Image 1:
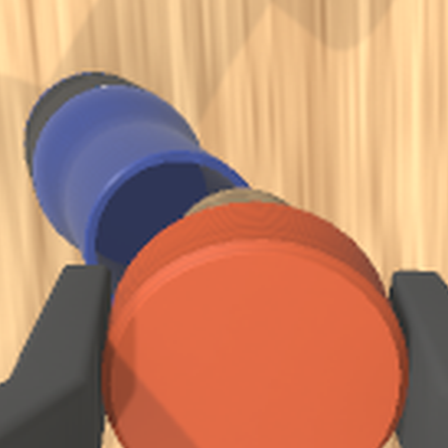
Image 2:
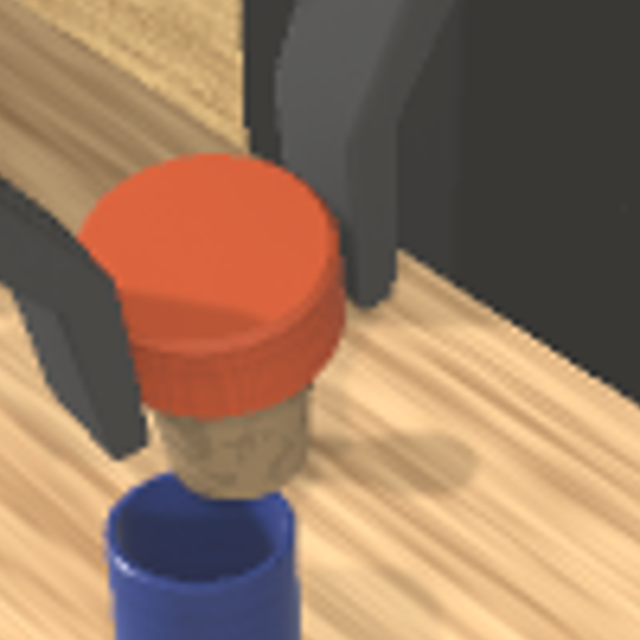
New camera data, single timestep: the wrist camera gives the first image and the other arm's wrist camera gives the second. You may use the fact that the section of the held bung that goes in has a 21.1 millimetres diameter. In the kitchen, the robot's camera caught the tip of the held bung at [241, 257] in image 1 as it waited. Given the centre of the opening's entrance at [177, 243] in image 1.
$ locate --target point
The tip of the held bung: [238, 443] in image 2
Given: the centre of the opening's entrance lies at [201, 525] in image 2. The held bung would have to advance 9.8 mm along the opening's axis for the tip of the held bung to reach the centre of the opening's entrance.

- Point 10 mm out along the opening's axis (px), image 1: [191, 260]
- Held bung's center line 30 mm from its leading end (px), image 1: [252, 368]
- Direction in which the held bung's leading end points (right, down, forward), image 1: [0.02, -0.43, 0.90]
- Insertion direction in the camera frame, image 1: [-0.17, -0.29, 0.94]
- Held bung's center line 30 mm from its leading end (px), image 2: [209, 271]
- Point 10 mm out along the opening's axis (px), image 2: [196, 461]
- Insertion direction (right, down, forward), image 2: [-0.03, 0.68, 0.74]
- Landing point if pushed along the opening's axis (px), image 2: [241, 505]
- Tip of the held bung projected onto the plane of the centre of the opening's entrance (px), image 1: [224, 240]

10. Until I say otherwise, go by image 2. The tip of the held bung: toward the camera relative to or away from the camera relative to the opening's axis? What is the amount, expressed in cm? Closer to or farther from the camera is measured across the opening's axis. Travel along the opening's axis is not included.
Away, 0.35 cm

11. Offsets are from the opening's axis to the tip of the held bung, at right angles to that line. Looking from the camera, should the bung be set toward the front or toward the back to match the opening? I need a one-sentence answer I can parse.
It should be set toward the front.

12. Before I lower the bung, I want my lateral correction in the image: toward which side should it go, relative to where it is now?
The left.

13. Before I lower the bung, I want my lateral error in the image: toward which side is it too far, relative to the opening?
The right.

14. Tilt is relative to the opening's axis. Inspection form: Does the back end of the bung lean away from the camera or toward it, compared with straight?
The back end leans 13° toward the camera.

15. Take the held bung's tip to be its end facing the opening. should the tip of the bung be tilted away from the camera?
no

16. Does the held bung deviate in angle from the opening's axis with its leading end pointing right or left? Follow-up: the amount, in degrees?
Right, 5 degrees

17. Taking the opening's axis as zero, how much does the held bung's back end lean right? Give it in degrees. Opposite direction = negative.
-5
